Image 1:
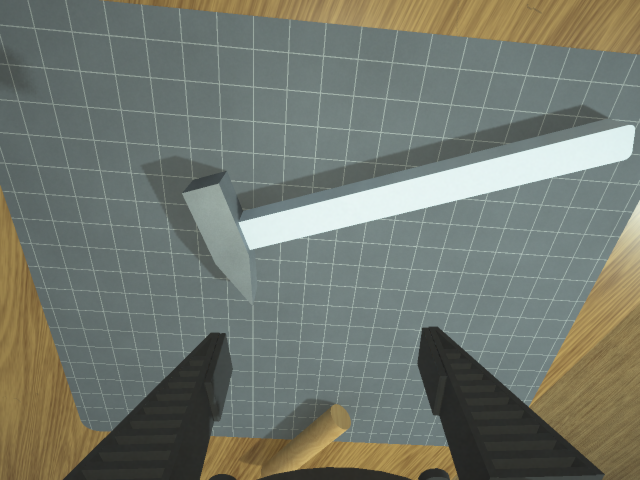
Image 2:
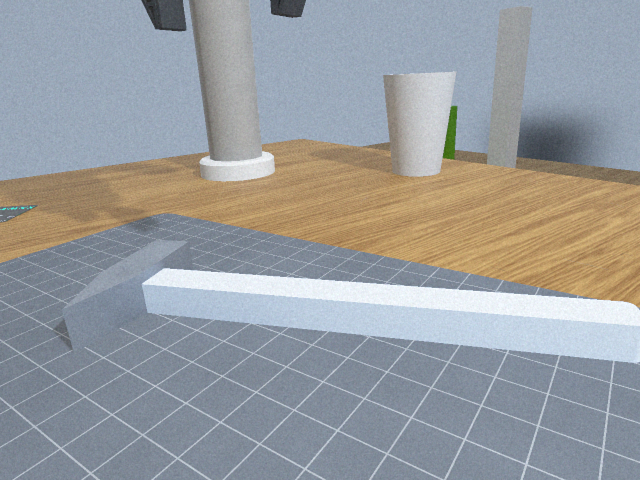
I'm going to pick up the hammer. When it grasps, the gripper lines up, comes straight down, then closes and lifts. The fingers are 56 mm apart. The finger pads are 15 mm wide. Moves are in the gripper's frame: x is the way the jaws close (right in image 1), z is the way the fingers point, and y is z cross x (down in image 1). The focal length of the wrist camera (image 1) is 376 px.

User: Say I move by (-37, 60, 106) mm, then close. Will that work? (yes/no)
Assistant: no

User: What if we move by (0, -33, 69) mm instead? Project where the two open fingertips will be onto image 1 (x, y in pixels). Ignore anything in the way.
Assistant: (251, 168) and (386, 164)

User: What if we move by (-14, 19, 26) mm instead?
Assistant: (214, 338) and (361, 334)

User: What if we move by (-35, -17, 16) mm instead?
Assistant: (121, 275) and (300, 269)
